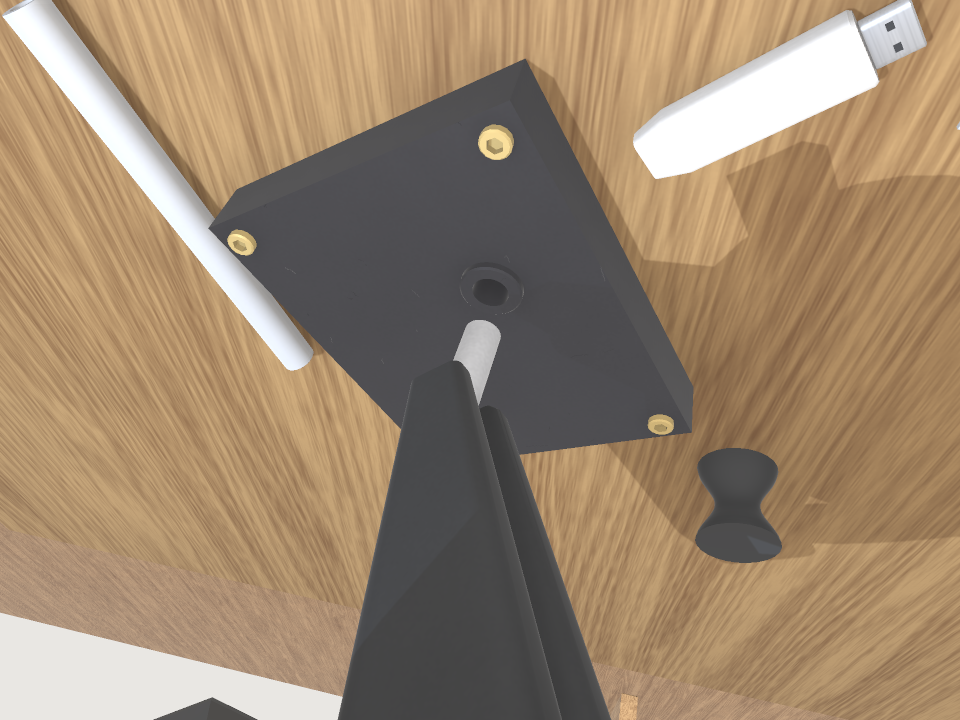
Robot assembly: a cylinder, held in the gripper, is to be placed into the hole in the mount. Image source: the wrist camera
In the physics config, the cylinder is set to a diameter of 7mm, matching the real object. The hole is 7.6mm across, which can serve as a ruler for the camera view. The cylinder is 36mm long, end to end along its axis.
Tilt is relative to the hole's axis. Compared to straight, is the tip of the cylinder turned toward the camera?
No
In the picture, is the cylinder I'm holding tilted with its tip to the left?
No
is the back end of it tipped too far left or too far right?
left
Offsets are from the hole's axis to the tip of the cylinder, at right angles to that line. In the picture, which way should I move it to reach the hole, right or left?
left
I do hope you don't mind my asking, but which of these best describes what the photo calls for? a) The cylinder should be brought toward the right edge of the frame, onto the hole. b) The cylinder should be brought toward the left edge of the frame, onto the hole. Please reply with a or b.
b
